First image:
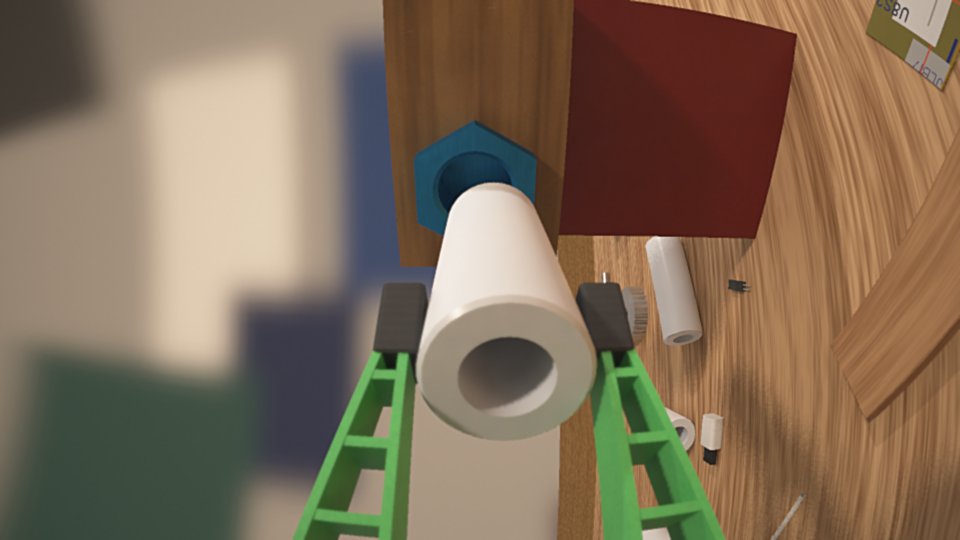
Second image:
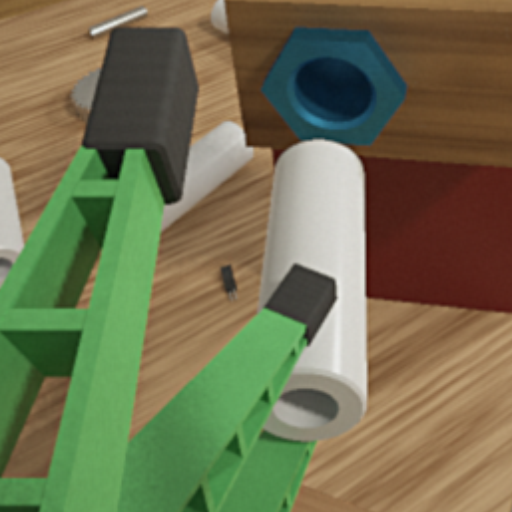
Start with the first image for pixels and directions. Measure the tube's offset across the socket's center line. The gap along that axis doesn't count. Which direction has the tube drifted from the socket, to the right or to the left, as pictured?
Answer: It has drifted to the right.
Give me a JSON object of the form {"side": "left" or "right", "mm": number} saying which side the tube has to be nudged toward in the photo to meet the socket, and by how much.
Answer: {"side": "left", "mm": 6.2}
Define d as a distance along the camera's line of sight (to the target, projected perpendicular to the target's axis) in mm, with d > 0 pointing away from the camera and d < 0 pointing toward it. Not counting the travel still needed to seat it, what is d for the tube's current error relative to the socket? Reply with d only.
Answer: -1.8
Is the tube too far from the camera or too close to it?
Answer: Too close to the camera, by 1.8 mm.
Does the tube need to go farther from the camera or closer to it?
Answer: Farther from the camera, by 1.8 mm.
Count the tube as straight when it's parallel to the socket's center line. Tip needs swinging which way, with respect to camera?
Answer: Toward the camera.
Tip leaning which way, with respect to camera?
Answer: Away from the camera.
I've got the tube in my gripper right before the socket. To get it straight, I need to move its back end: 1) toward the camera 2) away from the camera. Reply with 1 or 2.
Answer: 2
